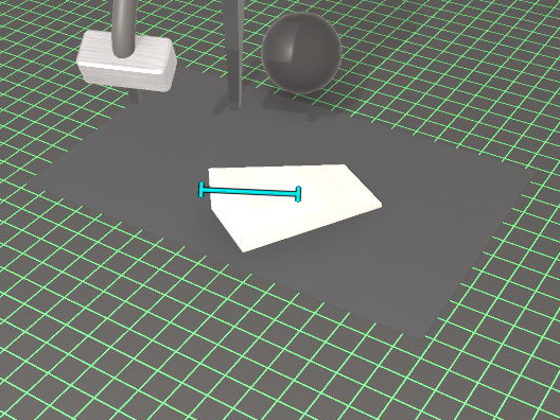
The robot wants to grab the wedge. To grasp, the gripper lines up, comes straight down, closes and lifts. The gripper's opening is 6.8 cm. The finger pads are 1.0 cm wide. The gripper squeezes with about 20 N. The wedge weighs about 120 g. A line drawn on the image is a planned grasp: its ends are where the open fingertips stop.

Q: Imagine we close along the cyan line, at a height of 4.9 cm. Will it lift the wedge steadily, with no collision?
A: No.
